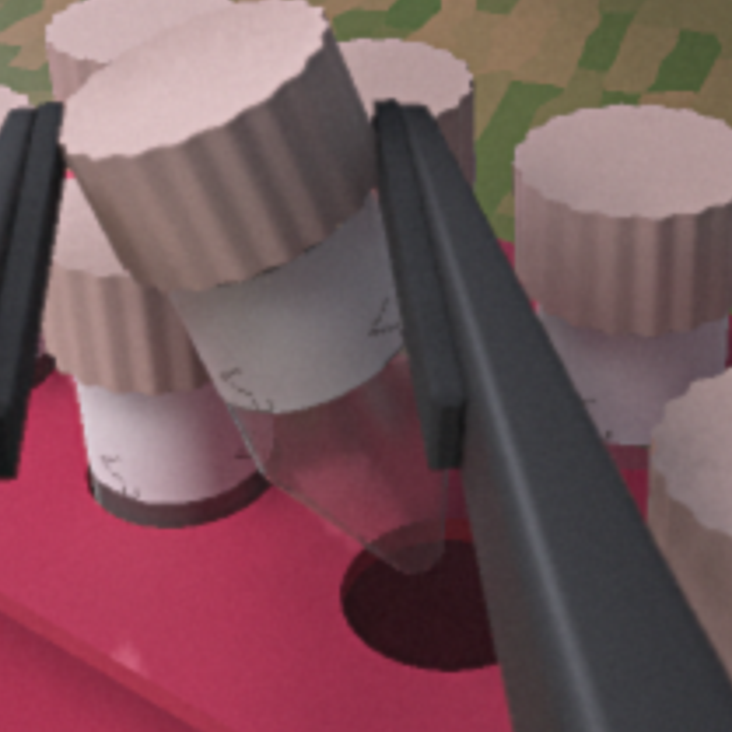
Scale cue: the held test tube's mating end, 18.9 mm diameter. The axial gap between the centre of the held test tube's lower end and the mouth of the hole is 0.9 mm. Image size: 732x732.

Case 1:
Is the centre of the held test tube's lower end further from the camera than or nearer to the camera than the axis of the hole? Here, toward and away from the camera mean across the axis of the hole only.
further

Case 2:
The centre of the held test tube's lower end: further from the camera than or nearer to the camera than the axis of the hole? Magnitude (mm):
further, 3.9 mm

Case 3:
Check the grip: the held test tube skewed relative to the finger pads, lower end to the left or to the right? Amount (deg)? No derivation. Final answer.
right, 22 deg

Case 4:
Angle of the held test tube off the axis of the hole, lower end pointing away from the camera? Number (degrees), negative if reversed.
1

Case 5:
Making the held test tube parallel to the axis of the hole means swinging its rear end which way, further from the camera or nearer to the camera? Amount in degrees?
further, 1 deg

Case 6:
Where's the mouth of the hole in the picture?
(449, 590)

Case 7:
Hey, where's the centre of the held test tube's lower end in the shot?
(418, 555)

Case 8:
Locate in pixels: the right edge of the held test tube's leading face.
(442, 549)

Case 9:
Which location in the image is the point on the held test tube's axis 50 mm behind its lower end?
(207, 110)

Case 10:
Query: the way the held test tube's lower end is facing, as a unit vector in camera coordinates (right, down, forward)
[0.37, 0.82, 0.44]

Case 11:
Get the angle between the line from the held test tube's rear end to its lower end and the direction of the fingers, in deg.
91 deg

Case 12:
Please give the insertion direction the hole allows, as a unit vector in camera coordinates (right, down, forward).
[0.06, 0.88, 0.47]

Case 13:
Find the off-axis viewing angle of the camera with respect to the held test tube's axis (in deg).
50 deg

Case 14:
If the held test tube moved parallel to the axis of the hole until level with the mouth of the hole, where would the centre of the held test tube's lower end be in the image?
(419, 562)
